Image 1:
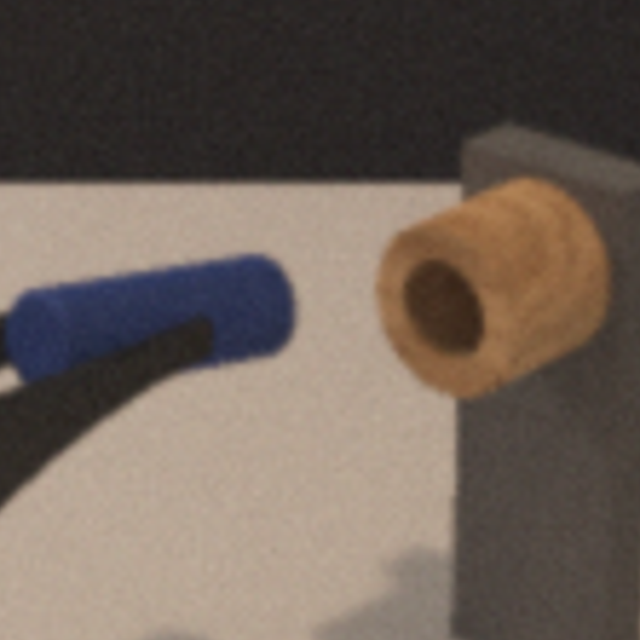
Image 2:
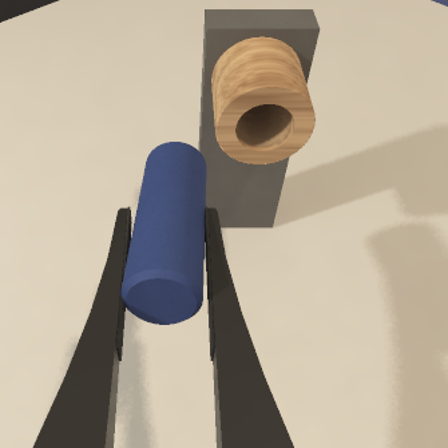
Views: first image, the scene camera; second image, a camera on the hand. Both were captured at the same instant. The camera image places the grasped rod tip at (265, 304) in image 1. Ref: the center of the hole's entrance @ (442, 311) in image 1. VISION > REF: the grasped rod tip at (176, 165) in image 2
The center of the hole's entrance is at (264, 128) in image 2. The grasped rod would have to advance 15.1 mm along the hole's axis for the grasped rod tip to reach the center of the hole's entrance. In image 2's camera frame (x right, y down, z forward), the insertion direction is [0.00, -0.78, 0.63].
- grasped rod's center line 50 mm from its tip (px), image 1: (55, 341)
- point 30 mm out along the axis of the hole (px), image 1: (331, 363)
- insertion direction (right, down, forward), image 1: [0.63, -0.43, 0.64]
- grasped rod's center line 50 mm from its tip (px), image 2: (162, 287)
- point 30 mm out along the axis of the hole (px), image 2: (277, 196)
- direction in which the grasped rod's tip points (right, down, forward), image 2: [0.06, -0.66, 0.75]
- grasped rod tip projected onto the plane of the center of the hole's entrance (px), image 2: (176, 133)
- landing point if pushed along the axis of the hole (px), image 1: (321, 280)
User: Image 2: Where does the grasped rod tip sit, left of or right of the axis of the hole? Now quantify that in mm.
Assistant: left, 28.4 mm
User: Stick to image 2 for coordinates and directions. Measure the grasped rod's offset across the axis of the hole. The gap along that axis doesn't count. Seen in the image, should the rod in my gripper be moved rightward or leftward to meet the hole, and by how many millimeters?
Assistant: Rightward, 28.4 mm
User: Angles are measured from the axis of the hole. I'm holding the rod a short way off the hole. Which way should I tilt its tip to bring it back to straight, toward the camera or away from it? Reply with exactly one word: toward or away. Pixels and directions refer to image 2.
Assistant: toward
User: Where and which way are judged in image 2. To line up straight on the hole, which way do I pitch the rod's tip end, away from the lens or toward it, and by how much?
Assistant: Toward the lens, 10°
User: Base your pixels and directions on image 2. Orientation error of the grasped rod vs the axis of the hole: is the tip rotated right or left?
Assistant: right
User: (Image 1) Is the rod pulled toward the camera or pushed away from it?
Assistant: pushed
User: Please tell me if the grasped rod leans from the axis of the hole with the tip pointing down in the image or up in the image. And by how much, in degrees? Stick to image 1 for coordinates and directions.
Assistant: down, 10°
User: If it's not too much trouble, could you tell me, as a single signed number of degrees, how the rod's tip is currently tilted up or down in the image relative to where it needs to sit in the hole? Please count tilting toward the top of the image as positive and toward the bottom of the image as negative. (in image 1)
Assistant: -10°
